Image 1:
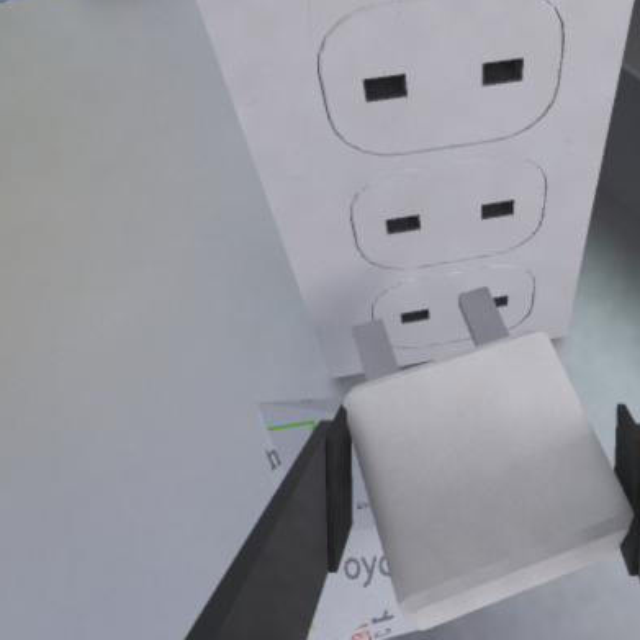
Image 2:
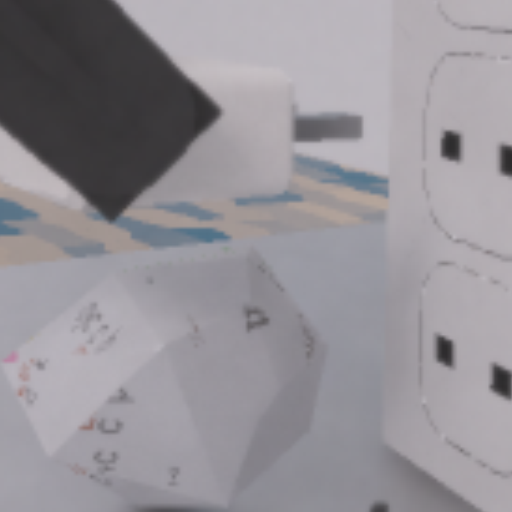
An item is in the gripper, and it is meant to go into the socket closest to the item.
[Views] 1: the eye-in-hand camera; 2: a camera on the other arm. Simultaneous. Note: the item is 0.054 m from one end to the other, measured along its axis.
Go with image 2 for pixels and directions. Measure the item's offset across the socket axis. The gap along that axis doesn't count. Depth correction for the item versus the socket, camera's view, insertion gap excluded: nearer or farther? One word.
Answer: nearer
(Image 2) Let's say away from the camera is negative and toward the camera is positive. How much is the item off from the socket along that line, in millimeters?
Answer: -10.1 mm
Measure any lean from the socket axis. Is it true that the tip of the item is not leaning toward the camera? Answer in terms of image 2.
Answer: Yes
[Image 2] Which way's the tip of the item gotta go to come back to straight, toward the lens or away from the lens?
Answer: Toward
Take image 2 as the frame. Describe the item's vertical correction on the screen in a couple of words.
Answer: Move it down
